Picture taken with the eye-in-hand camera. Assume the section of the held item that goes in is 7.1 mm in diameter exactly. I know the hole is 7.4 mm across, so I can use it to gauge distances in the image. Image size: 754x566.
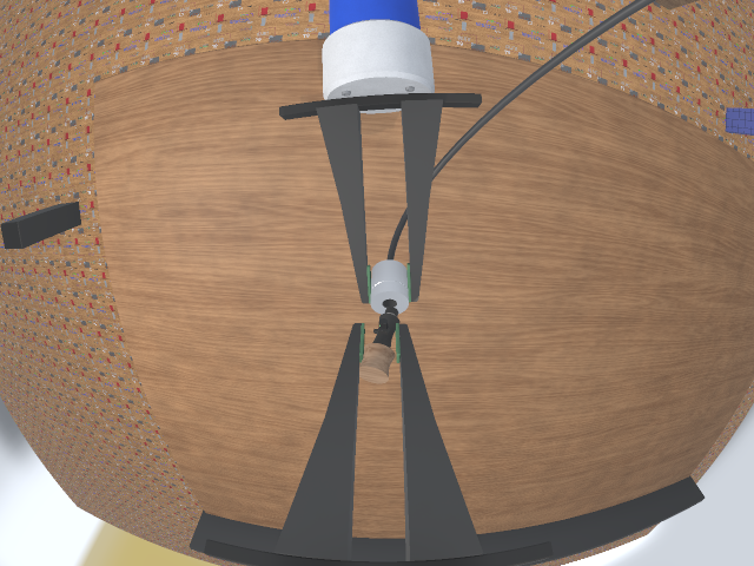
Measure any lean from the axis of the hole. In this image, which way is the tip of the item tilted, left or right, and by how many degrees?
Right, 14 degrees
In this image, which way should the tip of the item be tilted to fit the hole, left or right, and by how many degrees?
Left, 14 degrees
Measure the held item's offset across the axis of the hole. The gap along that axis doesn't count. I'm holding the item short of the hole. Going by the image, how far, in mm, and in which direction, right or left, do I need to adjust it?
1 mm, left
